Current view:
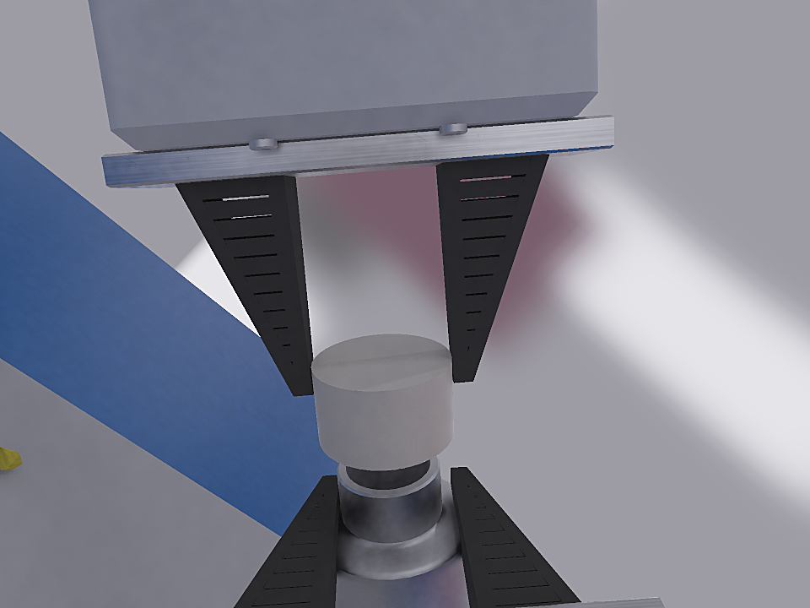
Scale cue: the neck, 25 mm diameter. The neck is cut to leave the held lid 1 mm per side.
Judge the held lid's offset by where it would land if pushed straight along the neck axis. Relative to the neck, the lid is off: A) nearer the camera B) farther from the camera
A

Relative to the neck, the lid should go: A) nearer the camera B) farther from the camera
B
